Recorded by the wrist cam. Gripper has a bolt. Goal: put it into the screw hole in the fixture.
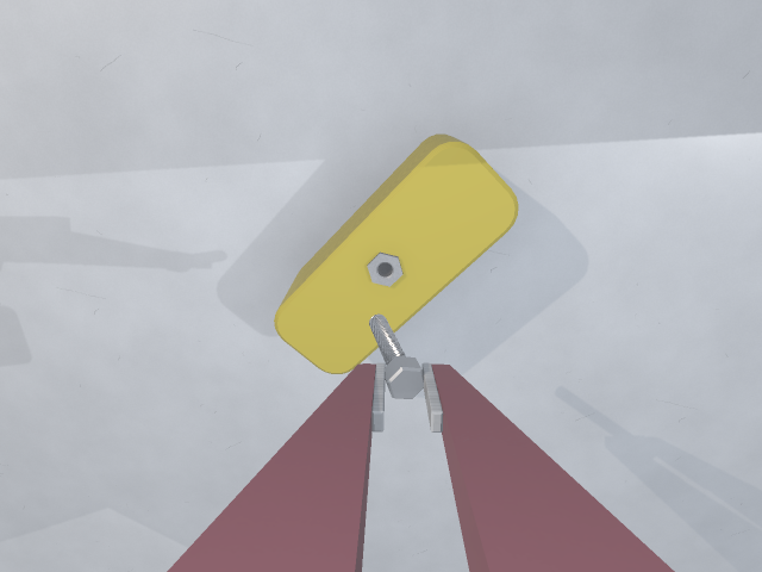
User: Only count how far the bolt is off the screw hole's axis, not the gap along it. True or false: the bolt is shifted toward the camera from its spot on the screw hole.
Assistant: False

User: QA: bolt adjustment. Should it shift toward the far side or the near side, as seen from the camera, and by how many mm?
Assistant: Near side, 2.0 mm
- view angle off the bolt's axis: 30 degrees
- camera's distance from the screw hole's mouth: 17.8 cm

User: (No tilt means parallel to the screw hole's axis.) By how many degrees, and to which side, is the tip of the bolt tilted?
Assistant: 14° to the left

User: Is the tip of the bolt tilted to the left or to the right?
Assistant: The tip is tilted to the left.
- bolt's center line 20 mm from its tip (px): (393, 354)
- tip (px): (377, 321)
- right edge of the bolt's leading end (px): (386, 321)

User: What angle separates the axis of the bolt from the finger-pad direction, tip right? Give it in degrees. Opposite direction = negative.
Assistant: -14

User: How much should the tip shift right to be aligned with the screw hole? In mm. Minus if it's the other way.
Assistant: 1.7

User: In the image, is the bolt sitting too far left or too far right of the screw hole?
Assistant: Left
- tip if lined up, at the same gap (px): (383, 316)
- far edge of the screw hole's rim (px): (384, 277)
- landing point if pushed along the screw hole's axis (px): (380, 274)
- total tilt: 14 degrees
